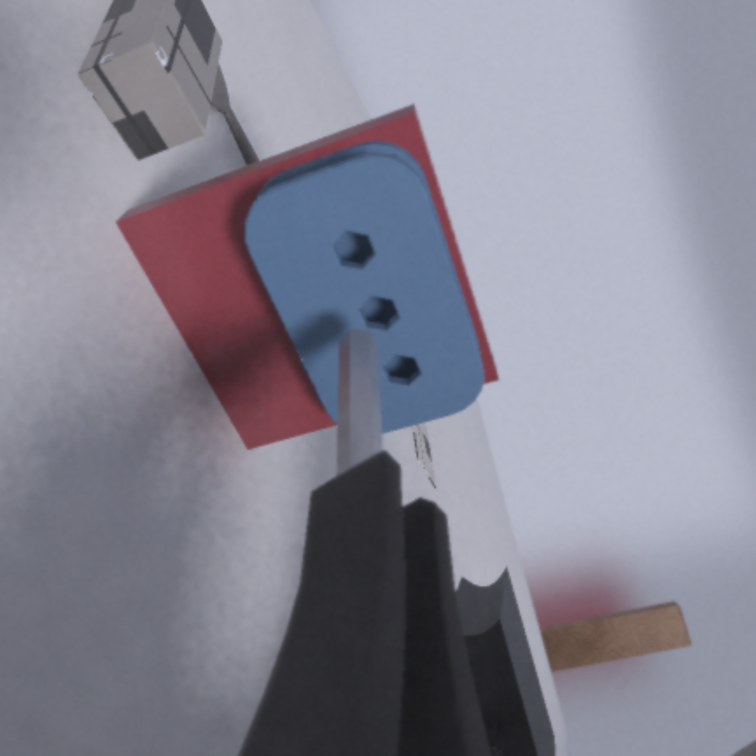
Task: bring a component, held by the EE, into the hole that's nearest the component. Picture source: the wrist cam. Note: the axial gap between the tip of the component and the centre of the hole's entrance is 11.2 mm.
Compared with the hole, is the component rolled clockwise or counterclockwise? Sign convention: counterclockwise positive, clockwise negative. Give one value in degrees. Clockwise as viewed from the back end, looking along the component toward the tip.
4.0
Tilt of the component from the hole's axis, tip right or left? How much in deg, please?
Left, 4.0 degrees
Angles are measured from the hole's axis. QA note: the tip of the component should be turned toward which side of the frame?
Right
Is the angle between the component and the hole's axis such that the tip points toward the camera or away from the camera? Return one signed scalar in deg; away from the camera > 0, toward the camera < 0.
-7.2
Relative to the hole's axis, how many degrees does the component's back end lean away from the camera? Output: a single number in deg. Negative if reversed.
7.2
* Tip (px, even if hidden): x=358, y=341
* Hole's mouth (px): x=379, y=314
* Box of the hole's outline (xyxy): [360, 297, 398, 330]
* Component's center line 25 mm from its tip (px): x=359, y=435
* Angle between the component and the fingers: 7.0 degrees
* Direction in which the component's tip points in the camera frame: [-0.03, -0.65, 0.76]
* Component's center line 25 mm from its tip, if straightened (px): x=349, y=419
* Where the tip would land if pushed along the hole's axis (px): x=361, y=314
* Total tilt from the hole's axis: 8.2 degrees
